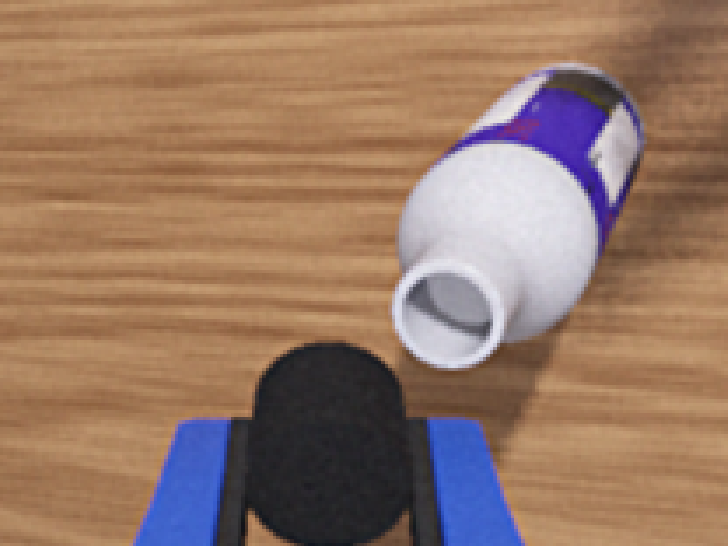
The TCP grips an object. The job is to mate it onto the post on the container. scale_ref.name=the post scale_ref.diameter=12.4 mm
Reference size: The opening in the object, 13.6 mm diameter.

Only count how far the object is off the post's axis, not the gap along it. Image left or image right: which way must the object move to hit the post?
Image right
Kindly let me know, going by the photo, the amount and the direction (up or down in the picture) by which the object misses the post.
Down, 8.3 mm
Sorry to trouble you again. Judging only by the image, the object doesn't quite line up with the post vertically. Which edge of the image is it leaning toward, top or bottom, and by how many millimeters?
Bottom, 8.3 mm
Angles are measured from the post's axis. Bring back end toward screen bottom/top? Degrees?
Toward screen top, 7°
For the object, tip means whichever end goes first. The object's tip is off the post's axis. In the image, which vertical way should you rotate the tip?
Down
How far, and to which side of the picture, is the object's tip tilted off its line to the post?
20° to the left
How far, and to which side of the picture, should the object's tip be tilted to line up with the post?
20° to the right
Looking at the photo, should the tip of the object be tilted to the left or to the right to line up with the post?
To the right.
